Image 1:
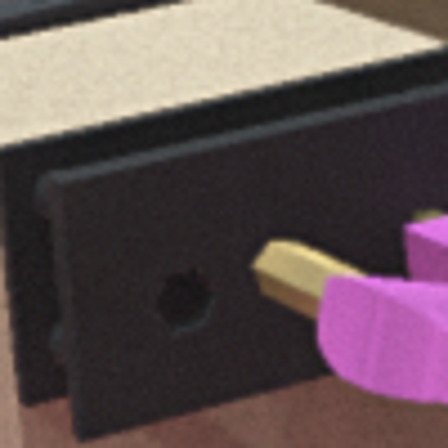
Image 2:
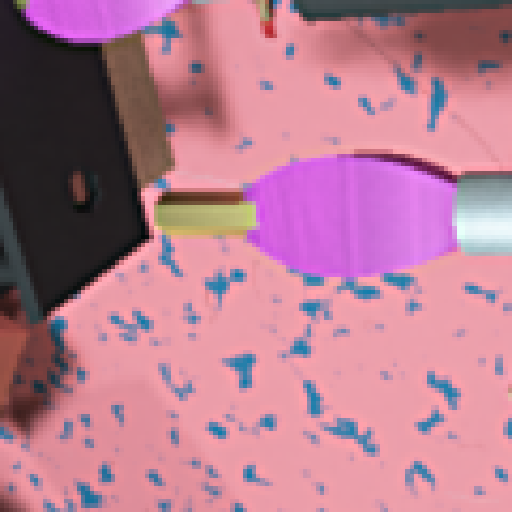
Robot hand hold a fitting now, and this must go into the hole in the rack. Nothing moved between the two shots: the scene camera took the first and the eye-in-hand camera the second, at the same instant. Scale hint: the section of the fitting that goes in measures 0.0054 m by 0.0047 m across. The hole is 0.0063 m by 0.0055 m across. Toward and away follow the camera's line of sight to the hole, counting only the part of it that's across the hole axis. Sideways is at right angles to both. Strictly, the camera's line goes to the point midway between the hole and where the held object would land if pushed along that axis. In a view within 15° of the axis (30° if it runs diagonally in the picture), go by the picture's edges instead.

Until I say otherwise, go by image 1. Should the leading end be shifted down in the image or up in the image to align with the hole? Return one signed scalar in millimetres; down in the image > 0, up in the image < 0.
6.6
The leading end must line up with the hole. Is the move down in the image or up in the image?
down
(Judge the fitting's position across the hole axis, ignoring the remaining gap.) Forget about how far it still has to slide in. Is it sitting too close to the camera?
Yes
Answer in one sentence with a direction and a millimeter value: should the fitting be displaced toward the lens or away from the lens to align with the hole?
It should be displaced 4.5 mm away from the lens.
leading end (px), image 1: (278, 267)
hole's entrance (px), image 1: (186, 300)
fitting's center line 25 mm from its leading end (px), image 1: (422, 337)
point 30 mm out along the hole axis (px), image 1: (342, 384)
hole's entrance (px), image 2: (84, 191)
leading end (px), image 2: (164, 213)
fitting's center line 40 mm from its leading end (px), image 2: (476, 213)
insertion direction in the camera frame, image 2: [-0.87, 0.00, 0.49]
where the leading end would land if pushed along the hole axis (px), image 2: (46, 213)
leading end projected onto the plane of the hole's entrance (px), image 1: (181, 220)
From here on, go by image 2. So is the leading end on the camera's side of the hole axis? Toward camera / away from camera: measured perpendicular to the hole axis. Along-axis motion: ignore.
yes
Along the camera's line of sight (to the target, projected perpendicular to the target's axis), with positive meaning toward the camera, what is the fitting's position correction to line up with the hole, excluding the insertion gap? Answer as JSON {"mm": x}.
{"mm": -7.4}
